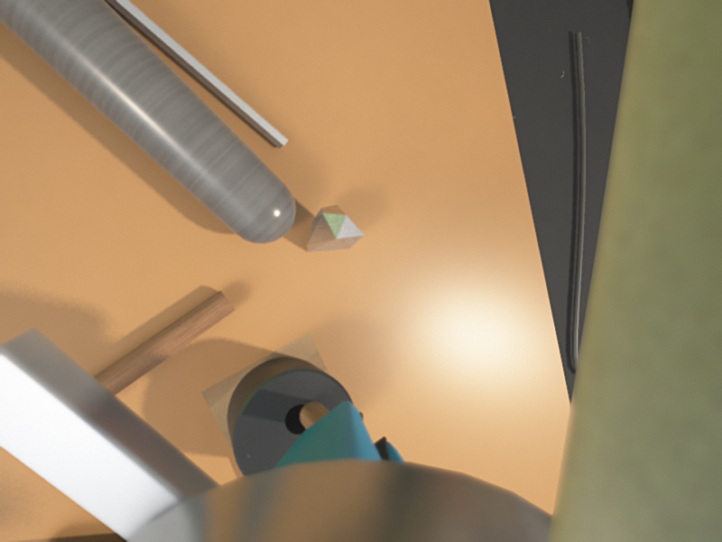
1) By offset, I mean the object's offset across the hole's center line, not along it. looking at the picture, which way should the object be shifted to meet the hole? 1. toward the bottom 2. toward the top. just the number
1
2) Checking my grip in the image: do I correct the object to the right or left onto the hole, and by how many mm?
Left, 4.5 mm
